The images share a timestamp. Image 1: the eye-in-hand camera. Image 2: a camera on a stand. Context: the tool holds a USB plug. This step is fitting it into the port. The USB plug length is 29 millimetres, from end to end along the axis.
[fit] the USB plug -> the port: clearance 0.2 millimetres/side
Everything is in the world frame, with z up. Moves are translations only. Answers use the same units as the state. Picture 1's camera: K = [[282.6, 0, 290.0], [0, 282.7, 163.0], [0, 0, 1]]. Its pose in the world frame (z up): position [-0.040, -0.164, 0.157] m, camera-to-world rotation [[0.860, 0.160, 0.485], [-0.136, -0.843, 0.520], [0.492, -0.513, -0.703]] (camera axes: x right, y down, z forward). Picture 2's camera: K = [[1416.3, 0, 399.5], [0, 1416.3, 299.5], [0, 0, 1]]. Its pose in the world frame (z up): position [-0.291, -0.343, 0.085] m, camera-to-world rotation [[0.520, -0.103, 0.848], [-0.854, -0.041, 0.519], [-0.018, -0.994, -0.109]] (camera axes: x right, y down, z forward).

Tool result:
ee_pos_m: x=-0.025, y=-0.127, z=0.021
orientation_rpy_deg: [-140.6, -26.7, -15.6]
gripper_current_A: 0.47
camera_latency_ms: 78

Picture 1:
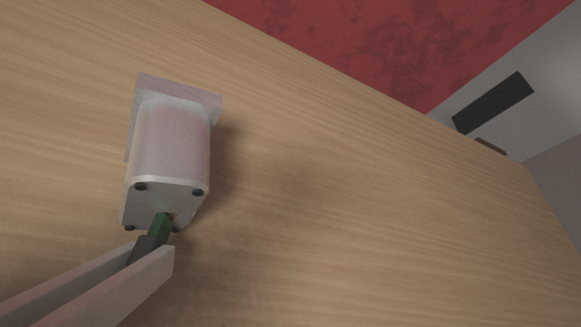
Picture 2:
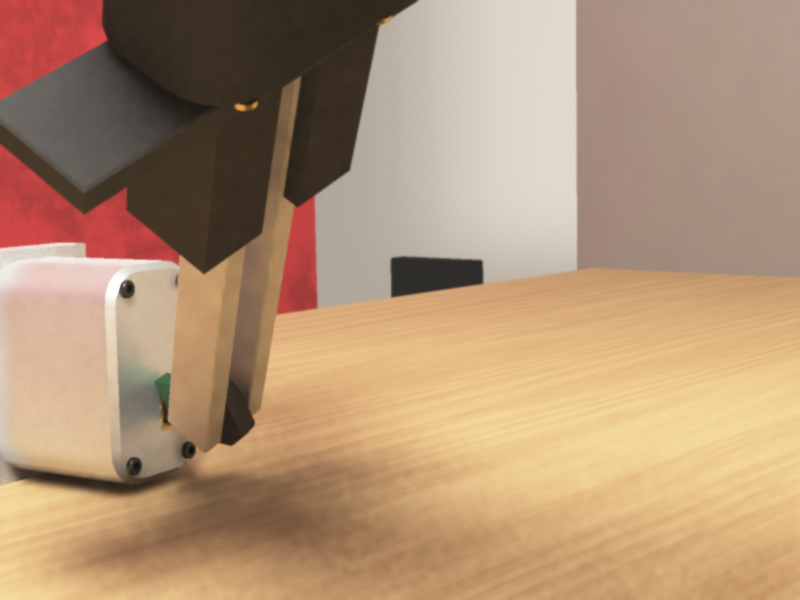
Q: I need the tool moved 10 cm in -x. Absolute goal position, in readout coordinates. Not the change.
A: x=-0.125, y=-0.127, z=0.021
